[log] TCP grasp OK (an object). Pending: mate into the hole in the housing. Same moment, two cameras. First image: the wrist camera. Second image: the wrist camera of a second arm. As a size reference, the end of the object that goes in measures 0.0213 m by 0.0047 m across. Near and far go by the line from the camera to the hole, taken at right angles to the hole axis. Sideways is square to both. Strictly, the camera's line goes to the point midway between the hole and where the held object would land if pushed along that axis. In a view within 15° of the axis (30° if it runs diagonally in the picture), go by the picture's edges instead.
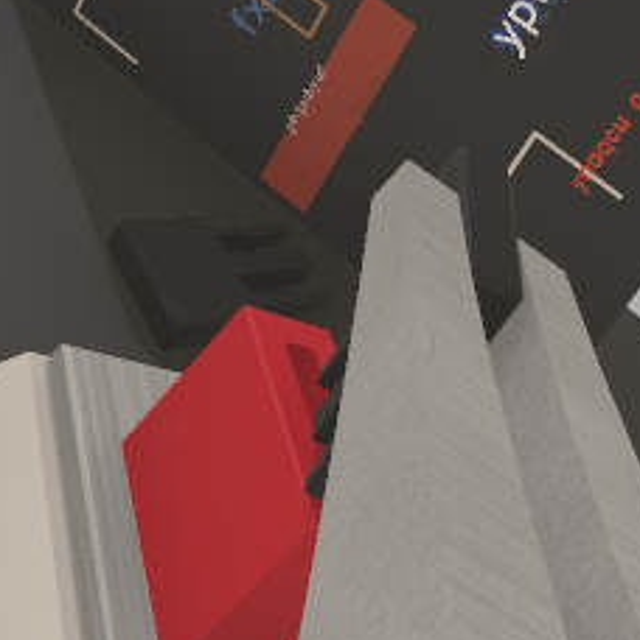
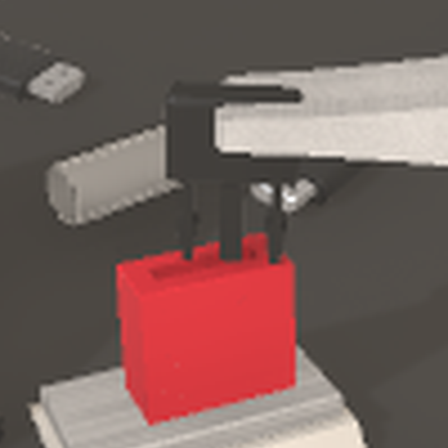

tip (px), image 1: [328, 437]
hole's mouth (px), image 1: [323, 414]
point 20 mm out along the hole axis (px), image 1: [425, 307]
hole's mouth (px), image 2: [204, 263]
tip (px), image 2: [231, 255]
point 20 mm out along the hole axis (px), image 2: [199, 170]
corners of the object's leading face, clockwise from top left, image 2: [183, 246], [280, 250], [279, 264], [181, 260]
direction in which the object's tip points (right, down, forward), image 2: [-0.04, 0.85, 0.52]
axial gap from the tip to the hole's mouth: 0.0016 m
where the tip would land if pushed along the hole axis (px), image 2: [231, 262]
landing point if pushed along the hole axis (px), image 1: [320, 445]
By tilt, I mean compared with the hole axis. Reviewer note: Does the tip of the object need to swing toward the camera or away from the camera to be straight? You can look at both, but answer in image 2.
The tip needs to swing 9.0° toward the camera.
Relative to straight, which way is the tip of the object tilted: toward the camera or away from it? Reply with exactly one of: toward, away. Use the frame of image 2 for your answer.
away
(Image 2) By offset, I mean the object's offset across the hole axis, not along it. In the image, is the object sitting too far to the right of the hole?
Yes
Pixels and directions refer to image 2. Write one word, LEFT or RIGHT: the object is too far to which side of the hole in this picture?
RIGHT
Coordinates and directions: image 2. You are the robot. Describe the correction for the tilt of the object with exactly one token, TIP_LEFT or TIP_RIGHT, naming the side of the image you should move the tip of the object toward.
TIP_RIGHT
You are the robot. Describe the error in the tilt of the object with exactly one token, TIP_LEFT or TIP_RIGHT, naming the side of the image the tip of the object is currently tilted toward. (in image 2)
TIP_LEFT
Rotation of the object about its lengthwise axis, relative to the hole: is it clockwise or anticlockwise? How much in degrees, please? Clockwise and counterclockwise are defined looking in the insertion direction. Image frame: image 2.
25.2 degrees clockwise
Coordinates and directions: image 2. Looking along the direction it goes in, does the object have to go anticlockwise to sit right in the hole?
Yes
